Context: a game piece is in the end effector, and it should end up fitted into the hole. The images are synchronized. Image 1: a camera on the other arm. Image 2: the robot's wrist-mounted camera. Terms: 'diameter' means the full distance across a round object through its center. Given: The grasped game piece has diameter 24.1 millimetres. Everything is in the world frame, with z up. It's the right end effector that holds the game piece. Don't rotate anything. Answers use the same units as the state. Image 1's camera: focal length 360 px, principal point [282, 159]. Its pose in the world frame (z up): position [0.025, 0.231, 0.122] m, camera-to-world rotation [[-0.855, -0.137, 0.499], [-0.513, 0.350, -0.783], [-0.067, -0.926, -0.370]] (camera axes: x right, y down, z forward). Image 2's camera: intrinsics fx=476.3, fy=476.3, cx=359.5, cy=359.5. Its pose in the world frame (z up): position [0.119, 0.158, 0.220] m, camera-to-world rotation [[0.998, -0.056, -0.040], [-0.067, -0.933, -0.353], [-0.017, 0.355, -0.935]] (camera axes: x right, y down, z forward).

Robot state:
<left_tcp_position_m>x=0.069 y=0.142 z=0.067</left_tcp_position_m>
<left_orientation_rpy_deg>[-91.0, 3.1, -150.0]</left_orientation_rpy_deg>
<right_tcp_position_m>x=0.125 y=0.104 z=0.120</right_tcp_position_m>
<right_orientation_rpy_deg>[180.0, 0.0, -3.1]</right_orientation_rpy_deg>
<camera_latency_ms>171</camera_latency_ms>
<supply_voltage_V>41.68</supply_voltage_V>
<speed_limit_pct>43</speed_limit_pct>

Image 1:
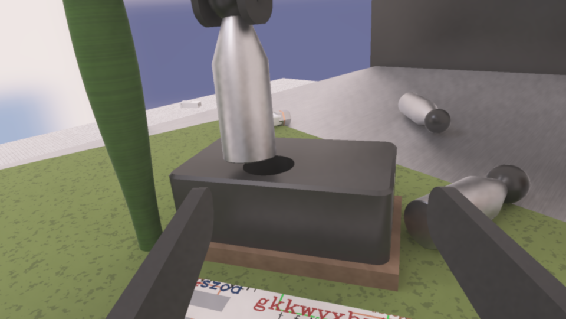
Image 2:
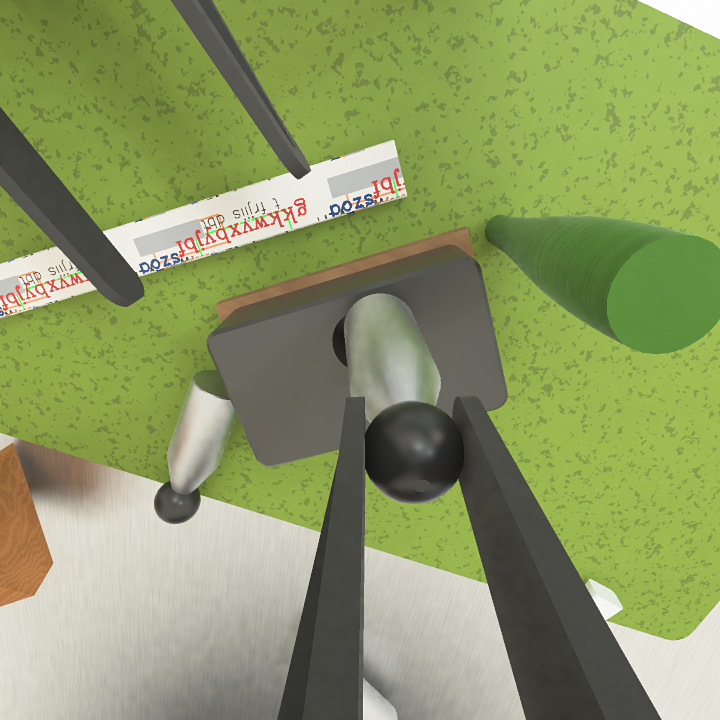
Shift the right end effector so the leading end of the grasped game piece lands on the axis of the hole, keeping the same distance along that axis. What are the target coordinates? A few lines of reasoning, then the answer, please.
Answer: Now at x=0.125 y=0.104 z=0.120
Move by x=-0.005 y=-0.007 z=0.000
x: 0.125 - 0.005 = 0.120
y: 0.104 - 0.007 = 0.097
z: 0.120 + 0.000 = 0.120
=> x=0.120 y=0.097 z=0.120

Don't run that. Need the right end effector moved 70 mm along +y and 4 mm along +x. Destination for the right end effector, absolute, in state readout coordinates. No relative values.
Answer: x=0.129 y=0.174 z=0.120

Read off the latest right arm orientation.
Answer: [180.0, 0.0, -3.1]
